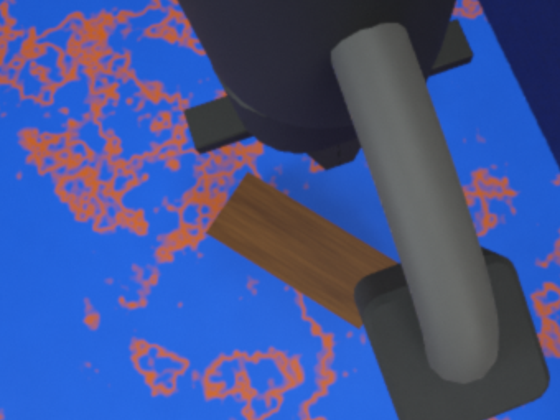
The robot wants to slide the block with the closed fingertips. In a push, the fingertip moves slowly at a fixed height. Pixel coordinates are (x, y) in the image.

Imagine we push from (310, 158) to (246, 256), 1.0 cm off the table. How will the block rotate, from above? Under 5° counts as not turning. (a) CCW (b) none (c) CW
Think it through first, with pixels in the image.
In the image, it goes mostly down.
The center of mass is at (303, 251).
The push's line passes left of the center of mass.
Pushing down, left of the center of mass, turns it counterclockwise.
Answer: a
